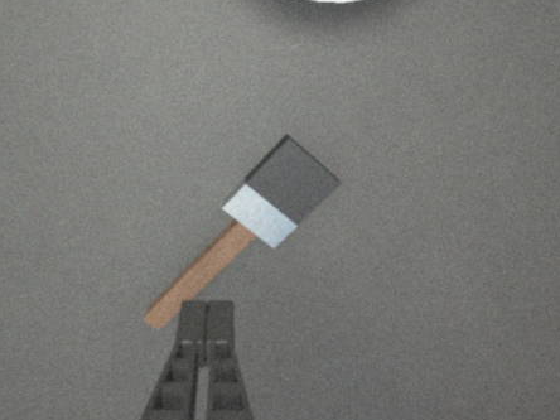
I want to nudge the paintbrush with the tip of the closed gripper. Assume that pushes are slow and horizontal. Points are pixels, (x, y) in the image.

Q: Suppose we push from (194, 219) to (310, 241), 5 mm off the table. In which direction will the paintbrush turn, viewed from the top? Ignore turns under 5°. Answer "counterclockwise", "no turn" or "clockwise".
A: counterclockwise
